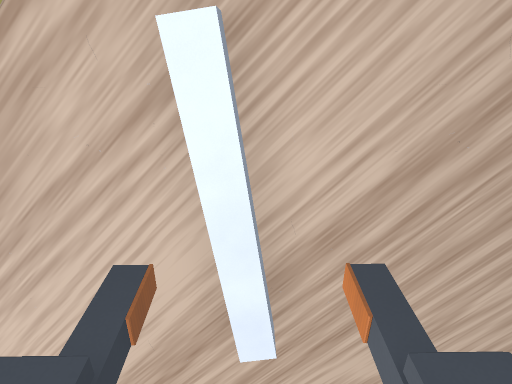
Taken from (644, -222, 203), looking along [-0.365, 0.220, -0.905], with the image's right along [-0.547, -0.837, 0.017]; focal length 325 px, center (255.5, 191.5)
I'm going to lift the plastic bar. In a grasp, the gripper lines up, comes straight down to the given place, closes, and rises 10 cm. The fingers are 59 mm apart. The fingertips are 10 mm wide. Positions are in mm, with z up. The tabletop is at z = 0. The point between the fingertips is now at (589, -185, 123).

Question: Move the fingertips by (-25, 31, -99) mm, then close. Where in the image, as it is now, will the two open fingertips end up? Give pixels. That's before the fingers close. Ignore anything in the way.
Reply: (184, 221) and (276, 220)

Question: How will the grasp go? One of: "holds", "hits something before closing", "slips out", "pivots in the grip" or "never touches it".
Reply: holds
